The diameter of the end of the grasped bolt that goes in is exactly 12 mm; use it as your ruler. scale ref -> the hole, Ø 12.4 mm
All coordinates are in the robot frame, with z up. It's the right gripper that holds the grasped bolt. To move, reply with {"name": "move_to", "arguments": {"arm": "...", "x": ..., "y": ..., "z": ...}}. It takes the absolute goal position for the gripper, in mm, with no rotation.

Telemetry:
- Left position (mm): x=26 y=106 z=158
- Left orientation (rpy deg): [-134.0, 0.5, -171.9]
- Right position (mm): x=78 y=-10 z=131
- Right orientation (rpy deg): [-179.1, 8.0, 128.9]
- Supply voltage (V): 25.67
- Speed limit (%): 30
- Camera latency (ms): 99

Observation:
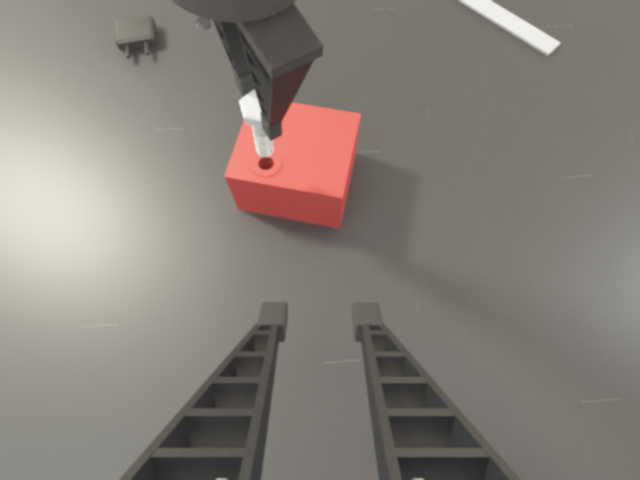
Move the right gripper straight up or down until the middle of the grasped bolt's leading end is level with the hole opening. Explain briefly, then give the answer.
Now at x=78 y=-10 z=131
Move by x=0 y=0 z=-30
x: 78 + 0 = 78
y: -10 + 0 = -10
z: 131 - 30 = 101
Final answer: {"name": "move_to", "arguments": {"arm": "right", "x": 78, "y": -10, "z": 101}}
